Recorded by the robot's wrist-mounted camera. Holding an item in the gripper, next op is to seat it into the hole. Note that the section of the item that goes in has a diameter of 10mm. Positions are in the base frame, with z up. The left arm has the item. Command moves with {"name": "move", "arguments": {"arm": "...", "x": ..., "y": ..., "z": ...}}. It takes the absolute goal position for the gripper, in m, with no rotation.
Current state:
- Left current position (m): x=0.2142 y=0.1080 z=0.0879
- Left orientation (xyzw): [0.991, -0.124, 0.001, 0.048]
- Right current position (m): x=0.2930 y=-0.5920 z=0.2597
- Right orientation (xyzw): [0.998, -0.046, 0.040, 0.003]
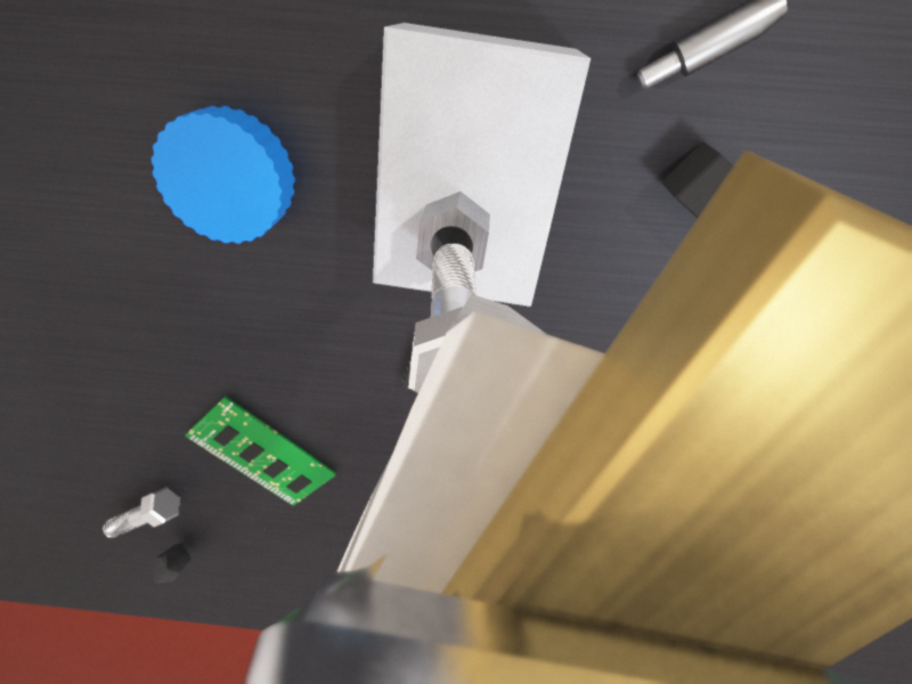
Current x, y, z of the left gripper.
x=0.2142 y=0.1080 z=0.0879
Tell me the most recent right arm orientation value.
[0.998, -0.046, 0.040, 0.003]
